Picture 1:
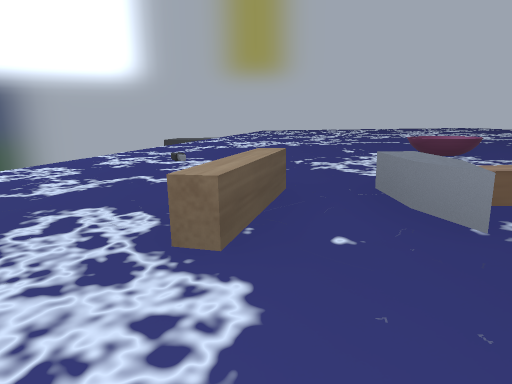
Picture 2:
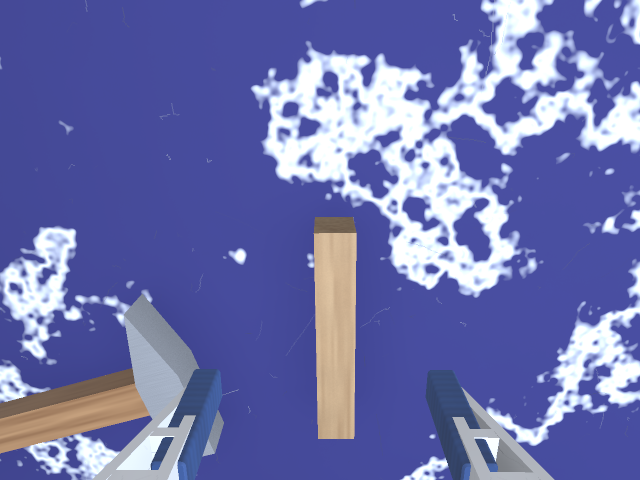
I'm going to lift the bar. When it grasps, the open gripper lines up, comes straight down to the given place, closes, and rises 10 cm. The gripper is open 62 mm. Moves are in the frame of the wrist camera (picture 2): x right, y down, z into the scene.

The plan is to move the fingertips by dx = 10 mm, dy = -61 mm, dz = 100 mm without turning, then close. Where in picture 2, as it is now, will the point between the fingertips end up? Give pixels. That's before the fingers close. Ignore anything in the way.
[340, 206]

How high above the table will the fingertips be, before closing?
12 mm

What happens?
The fingers miss it, and close on air.
